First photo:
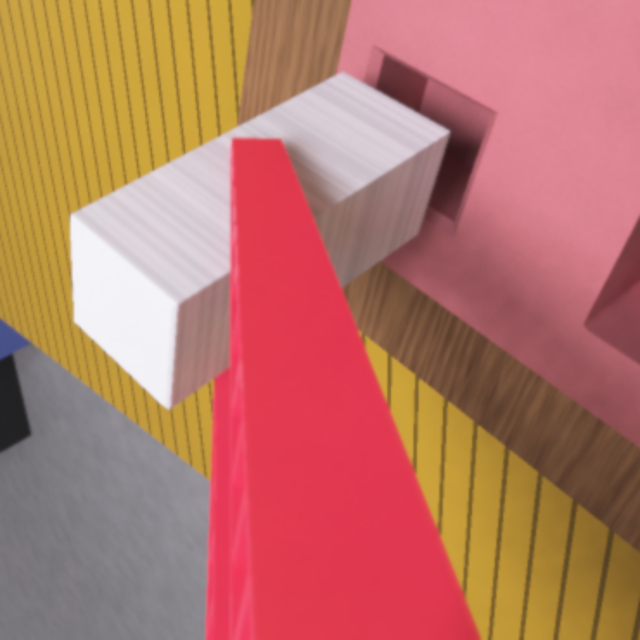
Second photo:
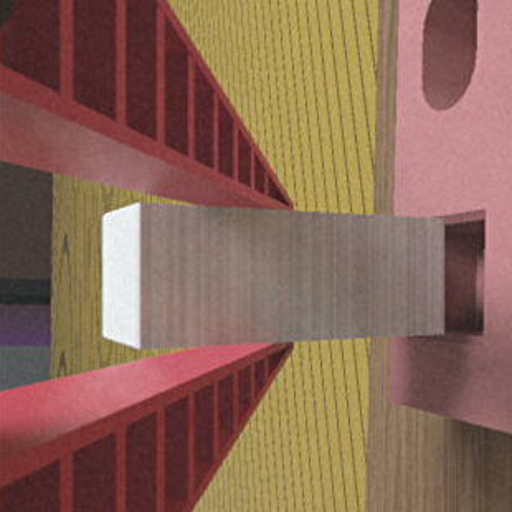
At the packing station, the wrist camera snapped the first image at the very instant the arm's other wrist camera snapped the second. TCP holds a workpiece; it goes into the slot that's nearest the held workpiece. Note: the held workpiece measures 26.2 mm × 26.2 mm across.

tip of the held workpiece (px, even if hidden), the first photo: (382, 152)
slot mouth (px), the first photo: (413, 141)
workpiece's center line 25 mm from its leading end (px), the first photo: (300, 202)
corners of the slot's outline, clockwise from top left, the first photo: (377, 56), (486, 116), (448, 225), (352, 162)
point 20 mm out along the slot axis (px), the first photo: (348, 173)
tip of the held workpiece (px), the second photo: (411, 276)
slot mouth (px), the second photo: (442, 278)
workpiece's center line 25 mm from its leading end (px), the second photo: (321, 276)
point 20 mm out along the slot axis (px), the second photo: (373, 274)
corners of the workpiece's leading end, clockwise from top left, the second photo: (381, 227), (444, 220), (444, 331), (381, 324)
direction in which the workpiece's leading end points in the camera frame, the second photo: [0.87, 0.00, 0.49]
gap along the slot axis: 8.8 mm
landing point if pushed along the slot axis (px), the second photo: (440, 277)
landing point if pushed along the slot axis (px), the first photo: (409, 139)
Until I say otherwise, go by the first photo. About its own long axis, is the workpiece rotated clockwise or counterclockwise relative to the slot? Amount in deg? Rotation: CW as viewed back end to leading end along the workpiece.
clockwise, 1.1°
